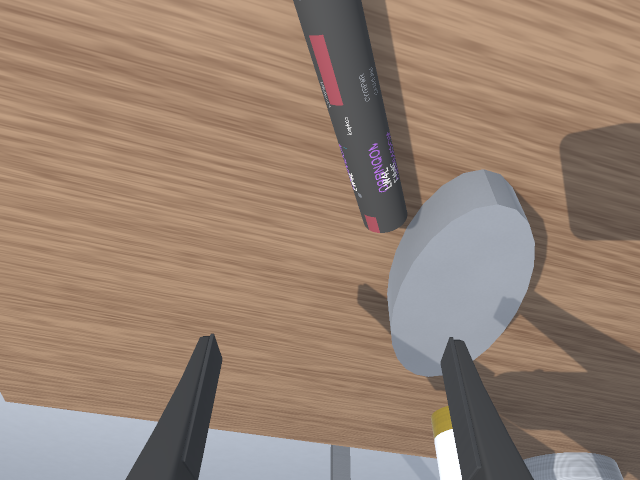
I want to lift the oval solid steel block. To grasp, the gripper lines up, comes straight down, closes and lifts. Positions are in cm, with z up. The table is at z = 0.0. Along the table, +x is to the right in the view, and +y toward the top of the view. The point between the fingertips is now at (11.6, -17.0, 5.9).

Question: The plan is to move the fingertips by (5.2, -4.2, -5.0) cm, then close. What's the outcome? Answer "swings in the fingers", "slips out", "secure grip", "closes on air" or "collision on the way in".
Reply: secure grip

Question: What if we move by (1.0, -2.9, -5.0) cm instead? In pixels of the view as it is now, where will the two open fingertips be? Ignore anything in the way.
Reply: (277, 278) and (433, 279)

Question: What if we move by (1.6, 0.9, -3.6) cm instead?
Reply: (282, 236) and (479, 238)
